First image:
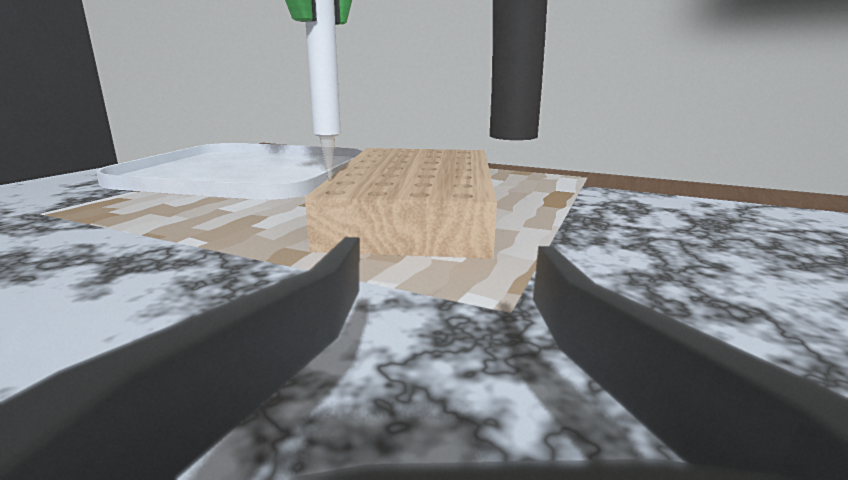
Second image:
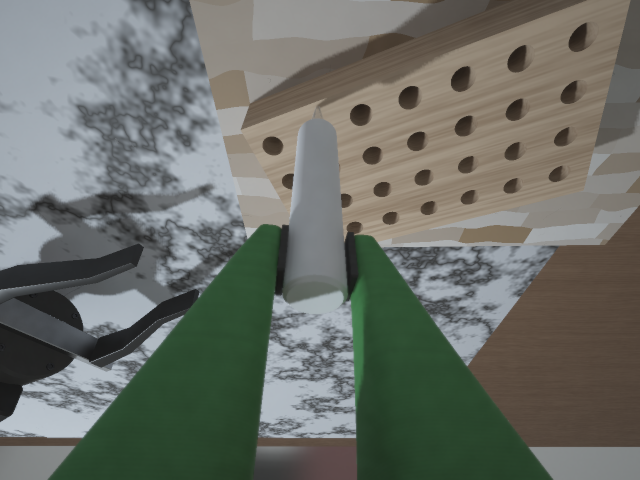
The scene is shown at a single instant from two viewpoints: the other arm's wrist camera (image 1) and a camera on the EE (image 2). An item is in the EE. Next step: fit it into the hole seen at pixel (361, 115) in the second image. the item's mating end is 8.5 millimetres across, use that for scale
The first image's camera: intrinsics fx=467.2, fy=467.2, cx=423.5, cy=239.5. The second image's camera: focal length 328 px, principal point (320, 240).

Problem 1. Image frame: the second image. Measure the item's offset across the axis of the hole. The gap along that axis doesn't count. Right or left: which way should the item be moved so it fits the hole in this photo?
right
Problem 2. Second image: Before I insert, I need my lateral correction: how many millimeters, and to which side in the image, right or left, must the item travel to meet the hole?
18 mm, right
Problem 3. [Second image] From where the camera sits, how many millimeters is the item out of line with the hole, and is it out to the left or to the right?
18 mm, to the left
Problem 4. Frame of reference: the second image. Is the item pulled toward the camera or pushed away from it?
pulled
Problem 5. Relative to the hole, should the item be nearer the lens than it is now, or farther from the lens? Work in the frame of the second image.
Farther
